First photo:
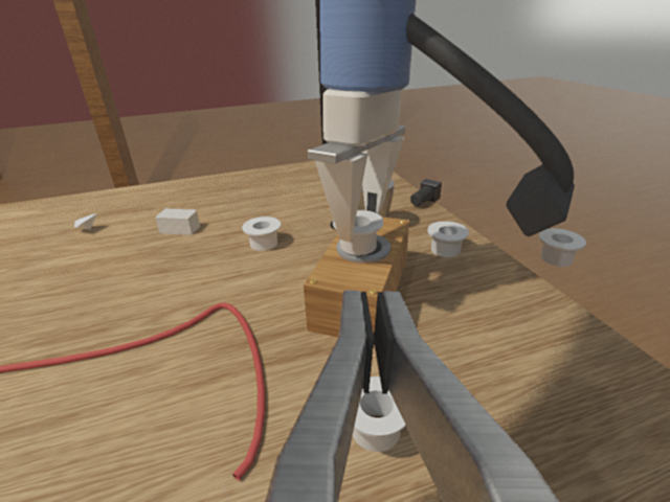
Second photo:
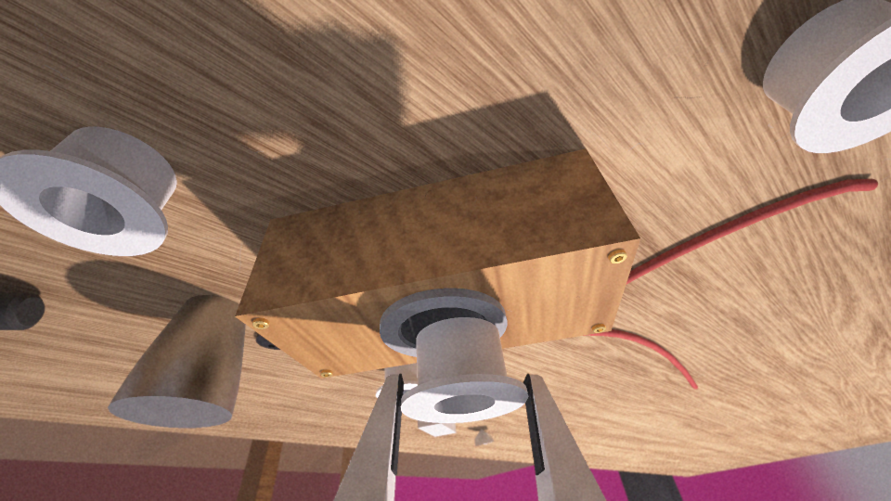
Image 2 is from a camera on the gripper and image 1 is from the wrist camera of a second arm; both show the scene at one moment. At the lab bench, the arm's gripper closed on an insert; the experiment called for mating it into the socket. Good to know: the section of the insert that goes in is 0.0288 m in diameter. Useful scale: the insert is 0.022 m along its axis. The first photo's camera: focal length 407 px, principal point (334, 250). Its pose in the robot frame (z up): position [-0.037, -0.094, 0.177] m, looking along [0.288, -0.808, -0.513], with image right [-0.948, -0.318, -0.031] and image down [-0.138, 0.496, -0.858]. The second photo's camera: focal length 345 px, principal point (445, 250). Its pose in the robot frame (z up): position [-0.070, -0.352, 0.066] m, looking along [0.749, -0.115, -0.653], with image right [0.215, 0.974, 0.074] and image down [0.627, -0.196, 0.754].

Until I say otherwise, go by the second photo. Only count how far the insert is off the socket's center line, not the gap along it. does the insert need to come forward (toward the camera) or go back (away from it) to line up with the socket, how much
forward, 2.5 mm
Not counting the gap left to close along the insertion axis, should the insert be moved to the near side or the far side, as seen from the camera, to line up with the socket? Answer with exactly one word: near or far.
near
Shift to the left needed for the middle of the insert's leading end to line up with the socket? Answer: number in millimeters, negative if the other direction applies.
4.5
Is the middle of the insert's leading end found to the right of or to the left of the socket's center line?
right
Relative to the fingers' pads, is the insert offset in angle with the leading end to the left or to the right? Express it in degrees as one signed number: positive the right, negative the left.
-4
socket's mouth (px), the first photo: (363, 245)
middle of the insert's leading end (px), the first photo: (358, 245)
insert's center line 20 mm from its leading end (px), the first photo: (358, 223)
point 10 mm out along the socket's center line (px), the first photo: (363, 234)
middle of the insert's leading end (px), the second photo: (457, 338)
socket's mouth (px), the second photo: (443, 331)
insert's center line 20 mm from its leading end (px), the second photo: (463, 397)
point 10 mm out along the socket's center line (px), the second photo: (446, 359)
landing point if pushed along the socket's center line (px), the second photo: (457, 333)
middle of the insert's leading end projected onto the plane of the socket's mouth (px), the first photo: (358, 247)
